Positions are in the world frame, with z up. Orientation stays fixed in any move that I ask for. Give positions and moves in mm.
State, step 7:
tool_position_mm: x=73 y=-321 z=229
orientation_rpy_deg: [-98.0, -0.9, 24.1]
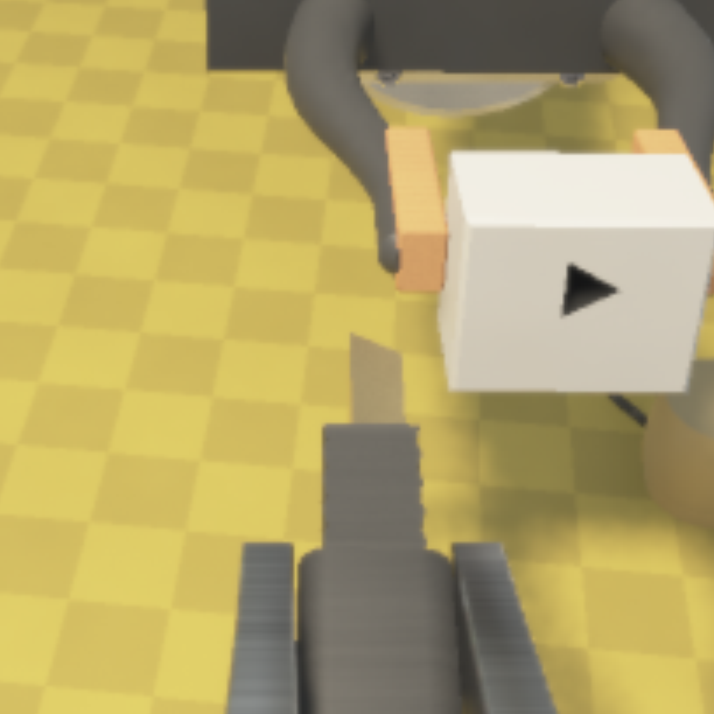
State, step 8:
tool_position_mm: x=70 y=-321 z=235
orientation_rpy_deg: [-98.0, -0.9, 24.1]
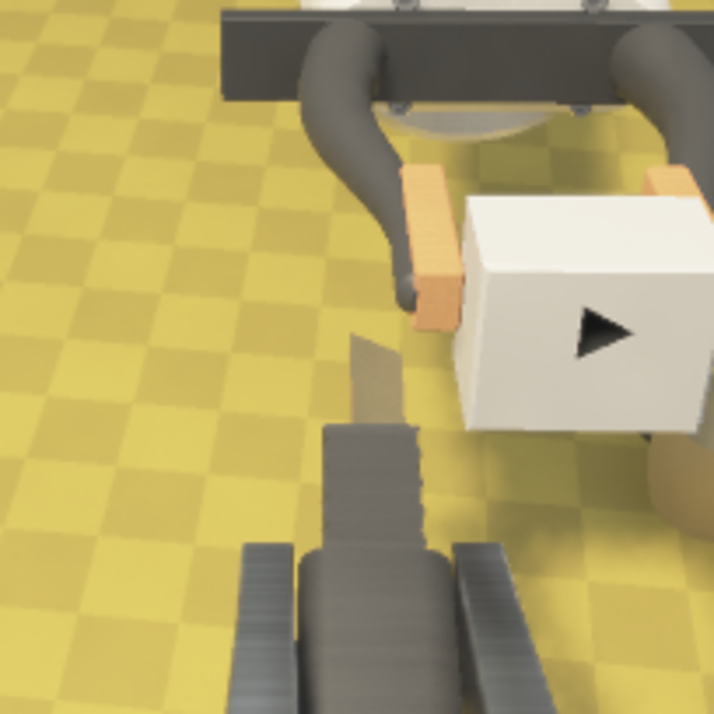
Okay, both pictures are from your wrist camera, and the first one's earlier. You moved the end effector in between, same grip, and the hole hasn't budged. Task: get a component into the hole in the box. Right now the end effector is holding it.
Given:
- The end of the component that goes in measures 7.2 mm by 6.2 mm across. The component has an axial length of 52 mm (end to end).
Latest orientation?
[-98.0, -0.9, 24.1]

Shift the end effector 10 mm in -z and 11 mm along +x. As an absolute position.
x=81 y=-321 z=225

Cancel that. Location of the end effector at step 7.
x=73 y=-321 z=229
